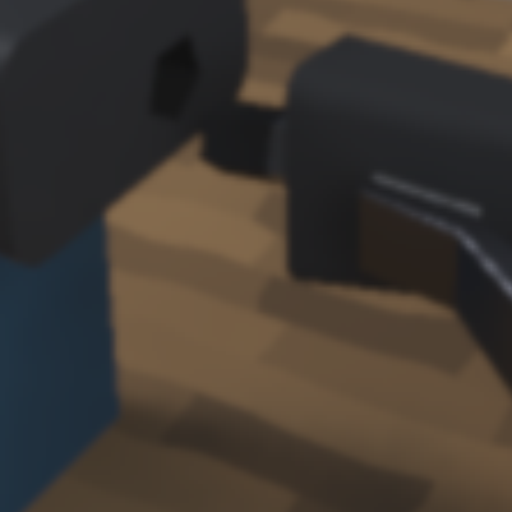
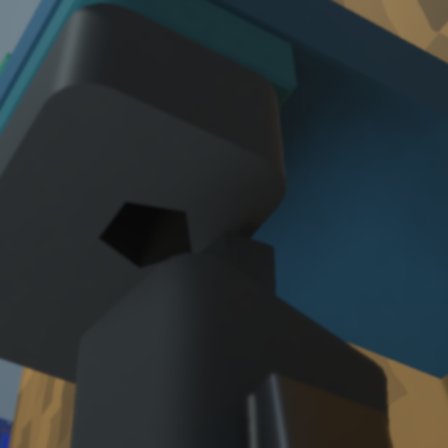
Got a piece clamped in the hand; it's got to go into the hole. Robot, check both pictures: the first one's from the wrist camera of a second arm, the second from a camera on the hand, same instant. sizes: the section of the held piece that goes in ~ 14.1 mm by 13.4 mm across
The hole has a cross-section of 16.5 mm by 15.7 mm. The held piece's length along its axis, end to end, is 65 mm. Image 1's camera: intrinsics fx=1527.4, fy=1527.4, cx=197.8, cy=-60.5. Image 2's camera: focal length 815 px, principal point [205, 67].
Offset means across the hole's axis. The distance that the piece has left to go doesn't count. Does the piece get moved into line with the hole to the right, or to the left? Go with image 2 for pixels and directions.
left
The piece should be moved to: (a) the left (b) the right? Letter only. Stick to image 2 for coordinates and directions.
a
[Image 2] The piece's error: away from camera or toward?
Away from the camera.
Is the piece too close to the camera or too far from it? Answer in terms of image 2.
Too far
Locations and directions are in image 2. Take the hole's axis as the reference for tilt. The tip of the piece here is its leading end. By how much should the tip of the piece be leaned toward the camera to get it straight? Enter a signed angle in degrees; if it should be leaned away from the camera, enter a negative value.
6°
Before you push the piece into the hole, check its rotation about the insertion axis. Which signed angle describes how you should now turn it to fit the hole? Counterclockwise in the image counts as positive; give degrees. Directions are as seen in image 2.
+9°
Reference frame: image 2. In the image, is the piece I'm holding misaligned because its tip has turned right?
Yes
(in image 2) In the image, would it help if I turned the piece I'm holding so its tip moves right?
No
